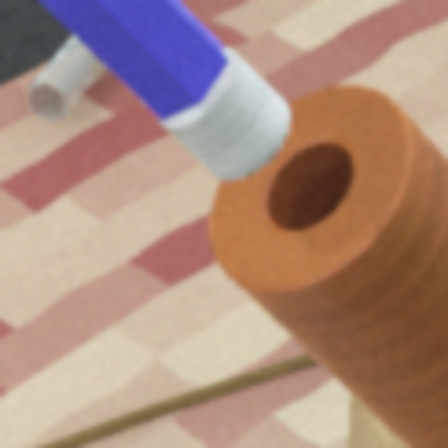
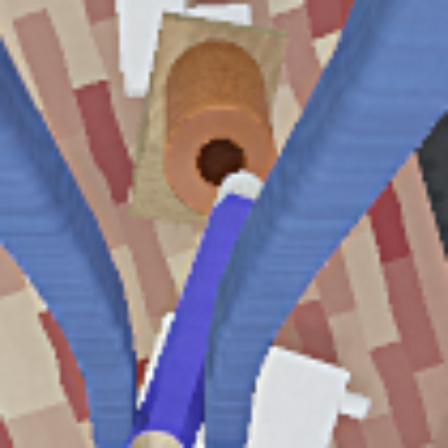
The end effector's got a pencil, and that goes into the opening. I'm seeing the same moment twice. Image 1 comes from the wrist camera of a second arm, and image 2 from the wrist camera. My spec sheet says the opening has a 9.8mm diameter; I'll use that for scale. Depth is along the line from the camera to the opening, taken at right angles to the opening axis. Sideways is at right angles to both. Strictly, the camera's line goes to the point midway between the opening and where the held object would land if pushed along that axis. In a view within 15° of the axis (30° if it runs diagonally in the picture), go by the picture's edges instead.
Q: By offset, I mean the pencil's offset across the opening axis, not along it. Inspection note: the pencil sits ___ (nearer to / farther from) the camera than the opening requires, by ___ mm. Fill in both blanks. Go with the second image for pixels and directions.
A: Farther from, 1.6 mm

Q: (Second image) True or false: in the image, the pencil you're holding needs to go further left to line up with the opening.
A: True

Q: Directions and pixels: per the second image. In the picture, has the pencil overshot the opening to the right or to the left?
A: It has overshot to the right.

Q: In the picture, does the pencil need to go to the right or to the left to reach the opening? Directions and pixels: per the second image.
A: It needs to go to the left.

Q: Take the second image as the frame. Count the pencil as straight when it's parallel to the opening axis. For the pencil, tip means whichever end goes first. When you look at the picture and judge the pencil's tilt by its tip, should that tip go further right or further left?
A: The tip should go further left.

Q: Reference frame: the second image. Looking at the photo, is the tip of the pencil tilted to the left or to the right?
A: To the right.
